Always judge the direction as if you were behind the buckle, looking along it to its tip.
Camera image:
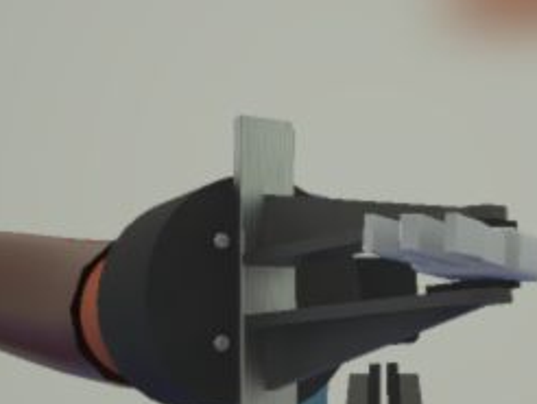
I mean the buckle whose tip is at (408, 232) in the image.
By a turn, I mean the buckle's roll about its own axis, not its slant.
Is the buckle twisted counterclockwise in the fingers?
yes
